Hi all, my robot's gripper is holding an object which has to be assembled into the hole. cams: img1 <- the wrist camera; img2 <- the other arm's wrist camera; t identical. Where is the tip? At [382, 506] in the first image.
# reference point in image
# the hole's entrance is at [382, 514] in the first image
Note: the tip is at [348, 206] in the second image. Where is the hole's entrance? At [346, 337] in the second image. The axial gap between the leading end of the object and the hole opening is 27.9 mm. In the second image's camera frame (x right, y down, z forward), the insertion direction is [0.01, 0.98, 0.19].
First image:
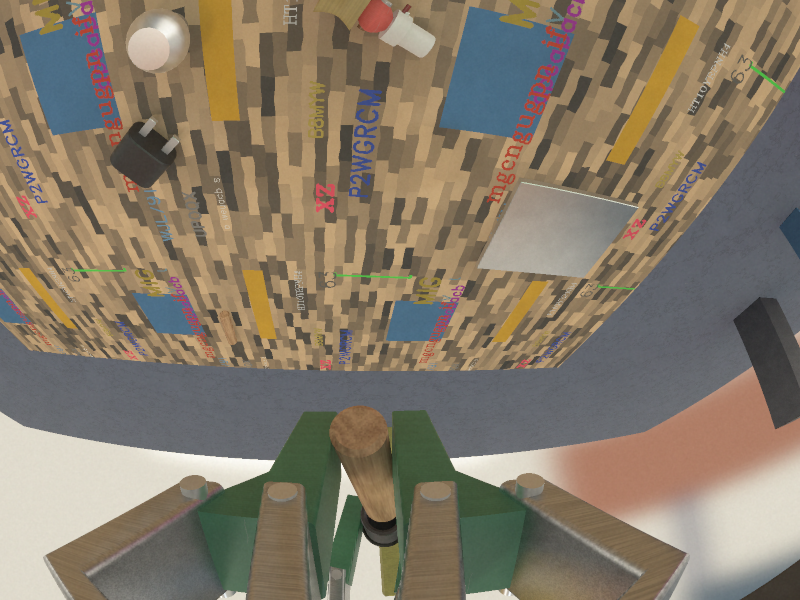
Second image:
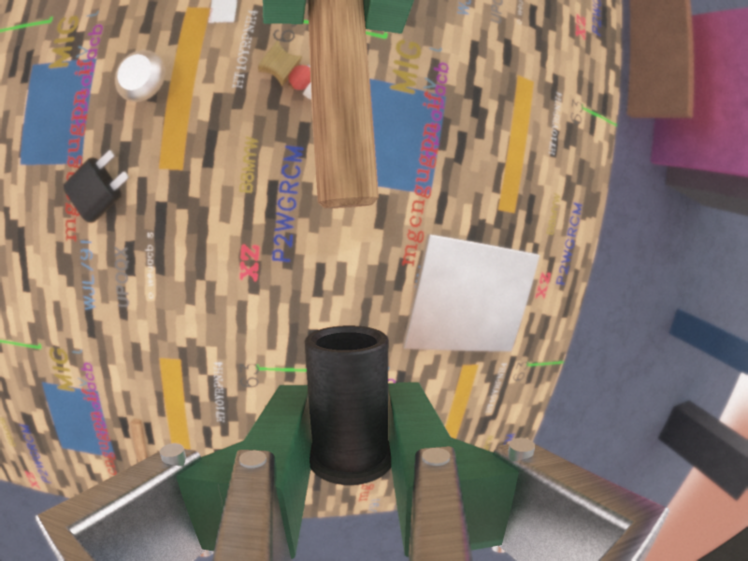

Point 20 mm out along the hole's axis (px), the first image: [381, 505]
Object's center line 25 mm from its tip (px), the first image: [375, 485]
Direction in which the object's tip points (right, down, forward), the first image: [0.04, 0.69, 0.72]
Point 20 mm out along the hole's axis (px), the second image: [344, 244]
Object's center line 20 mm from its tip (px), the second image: [341, 110]
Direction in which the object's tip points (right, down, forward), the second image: [0.07, 0.99, 0.15]
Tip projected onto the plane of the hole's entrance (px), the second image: [350, 340]
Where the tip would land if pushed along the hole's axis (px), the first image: [384, 519]

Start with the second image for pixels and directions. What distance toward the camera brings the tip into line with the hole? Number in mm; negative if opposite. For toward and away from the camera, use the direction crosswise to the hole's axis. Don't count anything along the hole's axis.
-2.0

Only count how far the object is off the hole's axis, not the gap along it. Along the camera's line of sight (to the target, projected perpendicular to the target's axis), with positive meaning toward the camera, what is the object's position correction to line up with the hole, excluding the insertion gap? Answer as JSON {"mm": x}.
{"mm": -2.0}

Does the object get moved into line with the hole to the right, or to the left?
left

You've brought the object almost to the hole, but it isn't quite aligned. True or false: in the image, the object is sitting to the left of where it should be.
False

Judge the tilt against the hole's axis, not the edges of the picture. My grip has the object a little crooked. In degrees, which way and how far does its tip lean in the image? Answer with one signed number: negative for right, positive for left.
-4°

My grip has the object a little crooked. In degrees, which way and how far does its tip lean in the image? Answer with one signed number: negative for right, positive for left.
-4°

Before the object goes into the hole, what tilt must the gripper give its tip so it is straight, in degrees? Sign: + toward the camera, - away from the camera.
-2°

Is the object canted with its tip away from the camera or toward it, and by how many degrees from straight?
Tip toward the camera, 2°
